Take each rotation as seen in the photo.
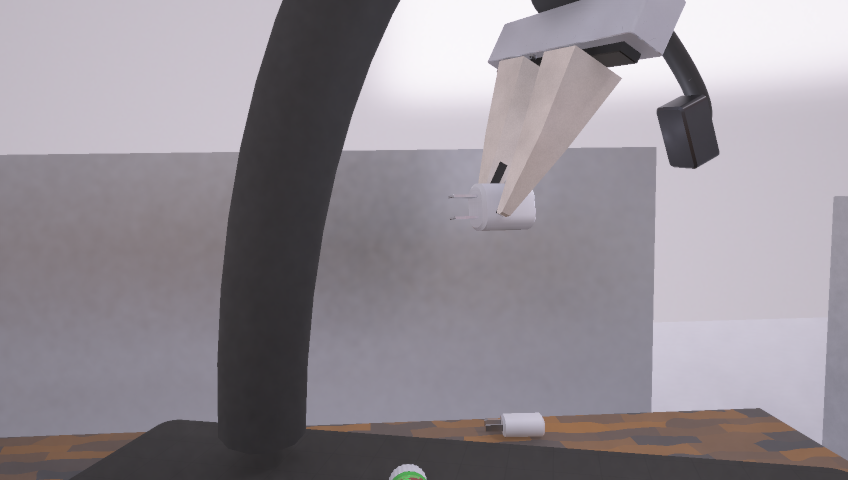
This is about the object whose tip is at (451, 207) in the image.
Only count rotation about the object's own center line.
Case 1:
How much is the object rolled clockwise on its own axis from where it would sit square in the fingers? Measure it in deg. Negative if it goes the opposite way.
-13
